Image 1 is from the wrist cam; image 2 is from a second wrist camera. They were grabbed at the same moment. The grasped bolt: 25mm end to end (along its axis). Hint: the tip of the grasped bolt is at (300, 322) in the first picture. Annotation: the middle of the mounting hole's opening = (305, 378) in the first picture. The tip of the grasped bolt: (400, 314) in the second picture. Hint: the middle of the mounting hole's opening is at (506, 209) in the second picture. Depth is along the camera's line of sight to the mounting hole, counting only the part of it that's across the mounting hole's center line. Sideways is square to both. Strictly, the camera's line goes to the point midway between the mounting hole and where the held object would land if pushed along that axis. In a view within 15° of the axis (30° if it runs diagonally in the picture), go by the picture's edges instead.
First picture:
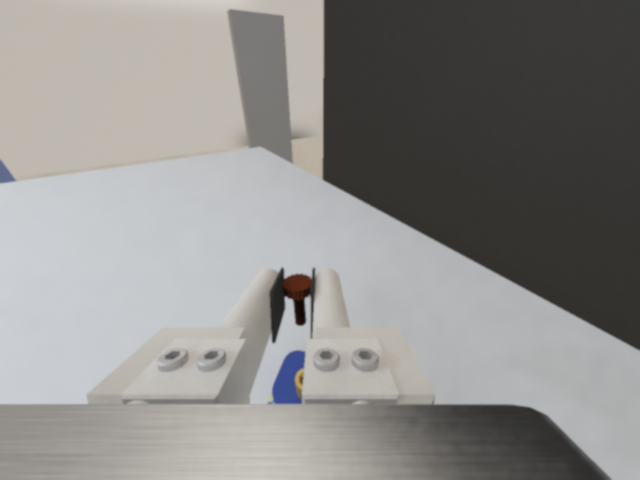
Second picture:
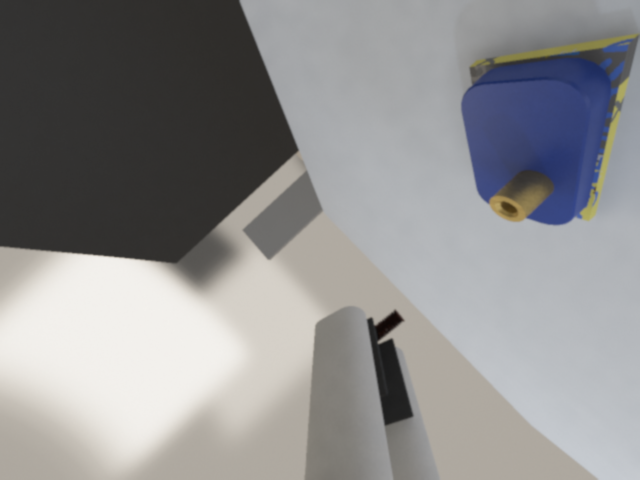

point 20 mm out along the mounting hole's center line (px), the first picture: (304, 362)
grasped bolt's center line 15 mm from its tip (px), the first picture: (298, 299)
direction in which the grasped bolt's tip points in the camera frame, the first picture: [0.03, 0.90, 0.44]
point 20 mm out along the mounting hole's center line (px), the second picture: (470, 243)
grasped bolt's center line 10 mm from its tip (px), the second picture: (380, 330)
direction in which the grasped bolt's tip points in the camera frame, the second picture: [0.74, -0.66, -0.12]
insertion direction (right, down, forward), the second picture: [0.73, -0.68, 0.02]
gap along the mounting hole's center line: 60.5 mm
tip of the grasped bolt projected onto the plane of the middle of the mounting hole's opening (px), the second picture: (509, 210)
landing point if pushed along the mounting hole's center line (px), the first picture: (304, 380)

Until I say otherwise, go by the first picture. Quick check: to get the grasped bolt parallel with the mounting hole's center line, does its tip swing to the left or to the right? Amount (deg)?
left, 0.6 degrees

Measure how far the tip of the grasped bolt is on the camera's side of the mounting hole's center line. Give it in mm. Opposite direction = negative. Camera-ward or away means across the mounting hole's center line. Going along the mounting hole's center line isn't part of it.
1.2

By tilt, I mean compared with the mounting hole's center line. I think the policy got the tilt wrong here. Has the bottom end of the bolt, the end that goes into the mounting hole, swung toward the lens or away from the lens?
toward

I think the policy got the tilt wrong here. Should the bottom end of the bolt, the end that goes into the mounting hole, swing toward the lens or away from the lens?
away

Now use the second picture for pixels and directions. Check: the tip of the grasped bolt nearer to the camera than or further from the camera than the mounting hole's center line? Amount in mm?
nearer, 0.6 mm
